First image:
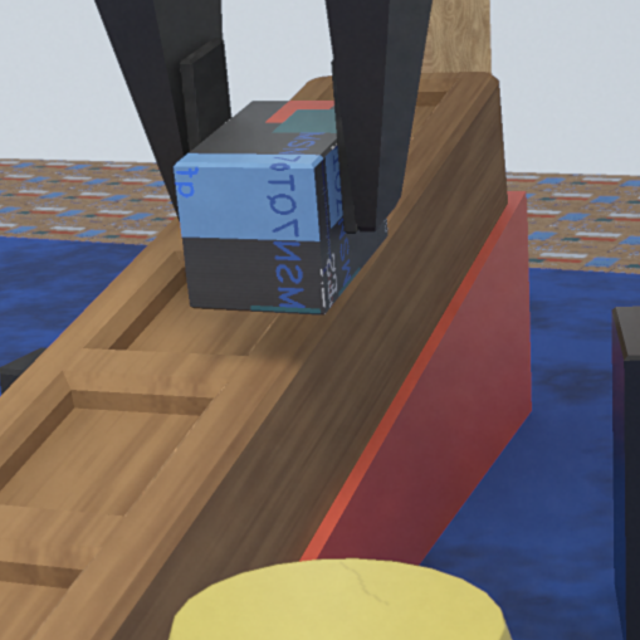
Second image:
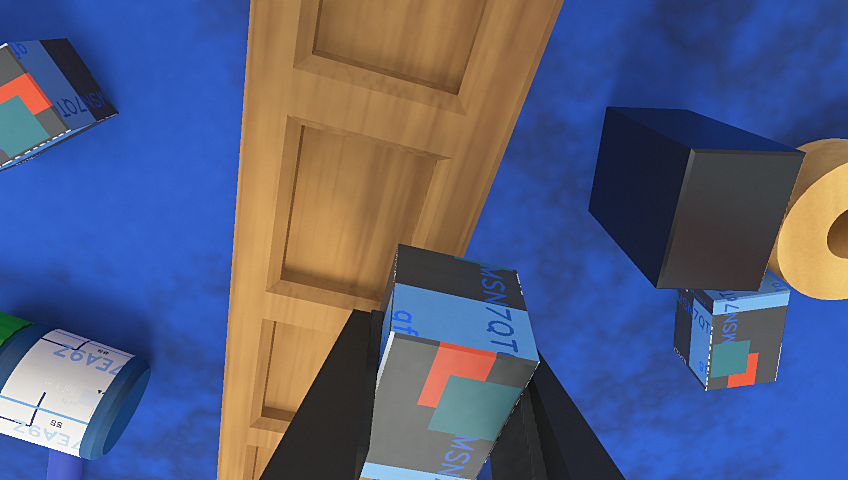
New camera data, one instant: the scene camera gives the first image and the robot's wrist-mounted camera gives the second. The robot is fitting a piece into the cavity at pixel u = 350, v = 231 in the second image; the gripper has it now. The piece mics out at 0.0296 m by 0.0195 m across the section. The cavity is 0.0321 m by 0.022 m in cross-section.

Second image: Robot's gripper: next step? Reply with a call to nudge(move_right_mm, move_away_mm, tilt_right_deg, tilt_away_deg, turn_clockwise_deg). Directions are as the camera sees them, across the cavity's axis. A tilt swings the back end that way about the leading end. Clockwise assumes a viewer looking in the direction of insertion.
nudge(-16.3, -10.9, -1, 3, 0)
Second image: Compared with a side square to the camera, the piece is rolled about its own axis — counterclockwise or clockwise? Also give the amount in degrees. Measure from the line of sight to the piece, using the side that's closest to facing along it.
16° clockwise
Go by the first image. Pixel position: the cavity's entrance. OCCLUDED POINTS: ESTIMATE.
[208, 299]
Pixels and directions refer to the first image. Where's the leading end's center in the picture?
[292, 273]
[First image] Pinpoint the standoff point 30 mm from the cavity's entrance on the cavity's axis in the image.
[180, 111]
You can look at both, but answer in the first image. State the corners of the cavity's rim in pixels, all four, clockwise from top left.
[181, 255], [310, 258], [239, 349], [100, 342]
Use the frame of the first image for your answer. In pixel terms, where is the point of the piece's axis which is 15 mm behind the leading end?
[283, 172]
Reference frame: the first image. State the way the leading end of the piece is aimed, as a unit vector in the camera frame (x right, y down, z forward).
[0.12, 0.92, 0.37]
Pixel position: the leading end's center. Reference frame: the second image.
[433, 324]
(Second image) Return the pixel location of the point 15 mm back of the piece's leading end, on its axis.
[434, 391]
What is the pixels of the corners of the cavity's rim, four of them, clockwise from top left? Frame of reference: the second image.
[298, 129], [437, 166], [391, 311], [277, 286]
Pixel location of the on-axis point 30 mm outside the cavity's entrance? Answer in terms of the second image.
[314, 362]
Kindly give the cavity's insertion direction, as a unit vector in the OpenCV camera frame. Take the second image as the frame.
[0.03, -0.57, 0.82]
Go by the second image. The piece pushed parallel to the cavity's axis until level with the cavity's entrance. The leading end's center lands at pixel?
[434, 291]
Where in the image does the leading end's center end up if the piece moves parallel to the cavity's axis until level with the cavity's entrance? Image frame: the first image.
[299, 328]
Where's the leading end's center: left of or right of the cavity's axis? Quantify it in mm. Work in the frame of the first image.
12.7 mm right
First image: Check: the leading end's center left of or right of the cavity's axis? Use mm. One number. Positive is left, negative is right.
-12.7
